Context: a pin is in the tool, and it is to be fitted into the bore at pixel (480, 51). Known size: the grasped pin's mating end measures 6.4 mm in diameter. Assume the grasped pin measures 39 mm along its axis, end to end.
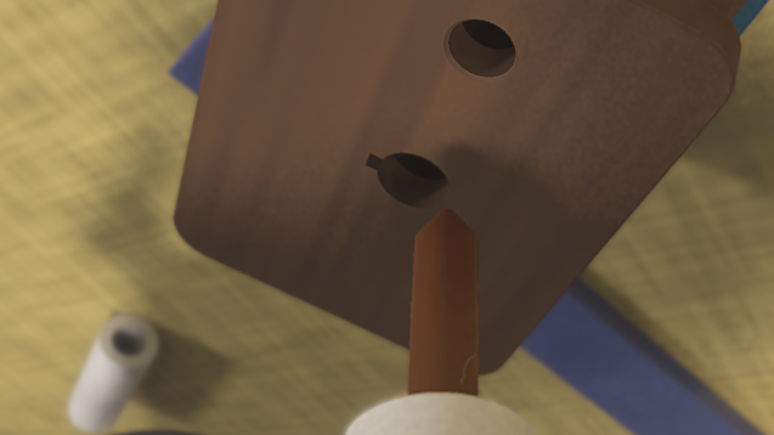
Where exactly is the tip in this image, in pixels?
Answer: [447, 215]

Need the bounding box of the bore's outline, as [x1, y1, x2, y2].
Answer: [447, 22, 514, 79]

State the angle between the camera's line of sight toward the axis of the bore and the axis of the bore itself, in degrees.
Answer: 41°

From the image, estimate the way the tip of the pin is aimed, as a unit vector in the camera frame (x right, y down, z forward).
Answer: [0.00, -0.78, 0.62]

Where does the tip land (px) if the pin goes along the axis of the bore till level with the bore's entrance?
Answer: [476, 141]

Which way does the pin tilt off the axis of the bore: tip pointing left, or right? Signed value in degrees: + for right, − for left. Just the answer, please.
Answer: -15

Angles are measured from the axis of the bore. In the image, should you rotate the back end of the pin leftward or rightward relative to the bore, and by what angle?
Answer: Leftward, 15°

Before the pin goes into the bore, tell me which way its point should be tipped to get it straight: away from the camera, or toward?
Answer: Toward

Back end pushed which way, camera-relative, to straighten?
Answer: Away from the camera.

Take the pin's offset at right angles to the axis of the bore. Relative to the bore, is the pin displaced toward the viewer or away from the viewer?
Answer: Away from the viewer

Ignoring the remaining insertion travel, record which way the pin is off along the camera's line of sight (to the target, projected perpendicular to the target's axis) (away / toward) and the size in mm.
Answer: Away, 11.8 mm
